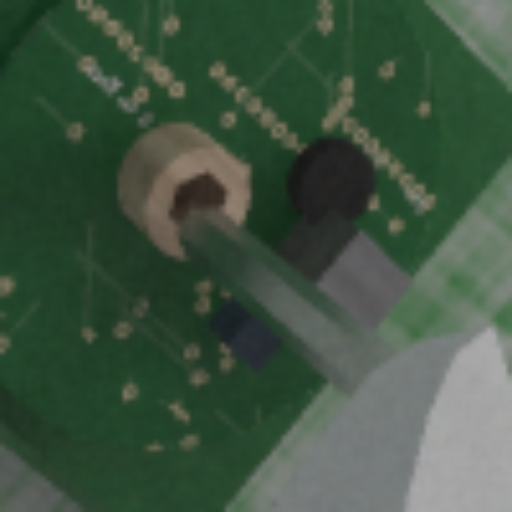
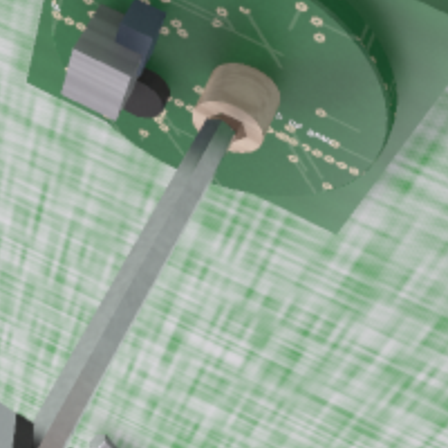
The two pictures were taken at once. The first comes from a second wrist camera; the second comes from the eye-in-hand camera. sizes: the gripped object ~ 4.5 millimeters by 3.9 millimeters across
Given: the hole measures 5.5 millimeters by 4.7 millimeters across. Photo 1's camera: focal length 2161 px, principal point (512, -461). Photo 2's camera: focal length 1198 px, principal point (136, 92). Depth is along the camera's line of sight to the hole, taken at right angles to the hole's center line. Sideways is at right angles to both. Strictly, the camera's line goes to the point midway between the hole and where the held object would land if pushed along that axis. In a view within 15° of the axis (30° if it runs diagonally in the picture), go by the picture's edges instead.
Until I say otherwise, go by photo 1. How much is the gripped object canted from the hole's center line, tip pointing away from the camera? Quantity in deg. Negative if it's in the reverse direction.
-3

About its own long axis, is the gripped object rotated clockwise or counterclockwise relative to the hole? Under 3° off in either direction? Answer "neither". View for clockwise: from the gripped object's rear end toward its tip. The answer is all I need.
Clockwise

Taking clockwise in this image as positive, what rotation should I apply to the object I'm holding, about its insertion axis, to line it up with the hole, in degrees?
-24°

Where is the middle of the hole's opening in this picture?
(198, 203)

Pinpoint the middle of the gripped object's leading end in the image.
(199, 229)

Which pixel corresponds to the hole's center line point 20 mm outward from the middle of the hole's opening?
(303, 297)

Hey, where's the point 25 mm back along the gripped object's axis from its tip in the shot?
(351, 357)

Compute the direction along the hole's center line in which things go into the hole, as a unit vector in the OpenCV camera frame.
[-0.52, -0.09, 0.85]

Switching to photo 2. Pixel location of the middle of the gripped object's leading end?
(220, 128)

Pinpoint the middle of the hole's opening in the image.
(227, 127)

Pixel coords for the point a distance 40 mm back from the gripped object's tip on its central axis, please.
(61, 413)

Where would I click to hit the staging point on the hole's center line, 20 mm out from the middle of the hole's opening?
(164, 258)

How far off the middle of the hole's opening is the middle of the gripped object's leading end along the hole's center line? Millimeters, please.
2 mm

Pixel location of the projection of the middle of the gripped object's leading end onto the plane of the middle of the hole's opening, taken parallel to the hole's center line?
(225, 118)

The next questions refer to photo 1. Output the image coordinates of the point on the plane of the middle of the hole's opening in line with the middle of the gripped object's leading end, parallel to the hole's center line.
(191, 222)
